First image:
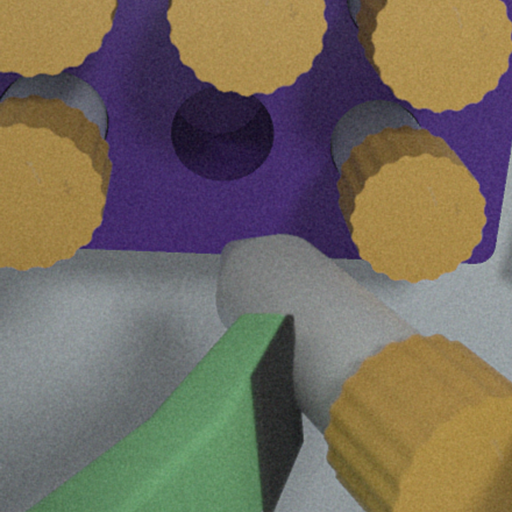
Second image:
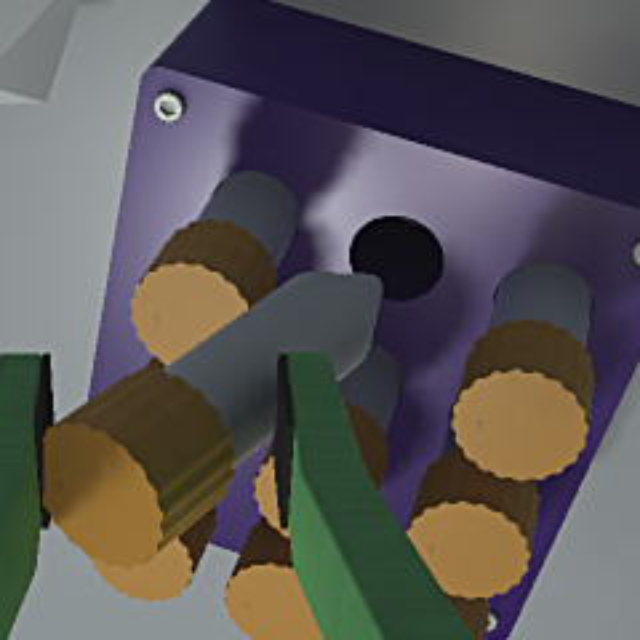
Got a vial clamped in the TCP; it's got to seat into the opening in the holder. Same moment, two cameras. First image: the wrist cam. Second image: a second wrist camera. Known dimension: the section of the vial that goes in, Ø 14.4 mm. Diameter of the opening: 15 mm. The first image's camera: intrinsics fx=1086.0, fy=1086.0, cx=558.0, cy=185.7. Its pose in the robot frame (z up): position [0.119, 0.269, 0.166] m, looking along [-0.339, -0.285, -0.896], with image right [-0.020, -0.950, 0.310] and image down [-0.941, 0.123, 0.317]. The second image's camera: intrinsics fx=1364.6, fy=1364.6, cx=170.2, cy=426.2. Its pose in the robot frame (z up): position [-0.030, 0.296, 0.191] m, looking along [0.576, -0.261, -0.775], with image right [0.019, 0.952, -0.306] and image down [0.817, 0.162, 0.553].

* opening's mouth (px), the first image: (223, 134)
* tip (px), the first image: (234, 253)
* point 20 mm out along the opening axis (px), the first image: (228, 174)
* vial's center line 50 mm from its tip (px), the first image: (420, 428)
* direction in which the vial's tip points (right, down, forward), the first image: [-0.59, -0.30, 0.75]
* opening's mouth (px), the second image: (396, 259)
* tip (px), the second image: (371, 286)
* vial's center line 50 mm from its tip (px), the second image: (156, 450)
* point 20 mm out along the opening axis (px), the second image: (371, 321)
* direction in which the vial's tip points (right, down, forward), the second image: [0.59, -0.44, 0.68]
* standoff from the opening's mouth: 25.7 mm
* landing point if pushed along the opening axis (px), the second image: (403, 206)
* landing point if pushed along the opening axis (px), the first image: (227, 191)
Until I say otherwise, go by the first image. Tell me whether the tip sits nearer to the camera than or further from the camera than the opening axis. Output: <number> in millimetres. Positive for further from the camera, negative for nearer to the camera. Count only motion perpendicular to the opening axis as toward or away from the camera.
+9.1
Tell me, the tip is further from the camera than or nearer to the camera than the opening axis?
further
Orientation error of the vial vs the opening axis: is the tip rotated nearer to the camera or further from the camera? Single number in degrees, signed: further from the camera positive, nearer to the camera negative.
-2.2
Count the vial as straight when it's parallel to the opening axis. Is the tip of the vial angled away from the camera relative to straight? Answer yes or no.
no
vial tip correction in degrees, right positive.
18.1
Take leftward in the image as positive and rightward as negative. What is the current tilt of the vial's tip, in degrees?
18.1°
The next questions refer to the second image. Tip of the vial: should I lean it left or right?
Left.
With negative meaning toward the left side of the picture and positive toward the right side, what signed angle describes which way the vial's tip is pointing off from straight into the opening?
+18.1°
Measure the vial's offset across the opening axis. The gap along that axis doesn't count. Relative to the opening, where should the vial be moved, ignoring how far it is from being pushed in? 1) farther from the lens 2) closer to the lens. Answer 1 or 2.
1
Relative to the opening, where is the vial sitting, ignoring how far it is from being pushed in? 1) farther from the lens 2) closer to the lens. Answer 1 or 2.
2
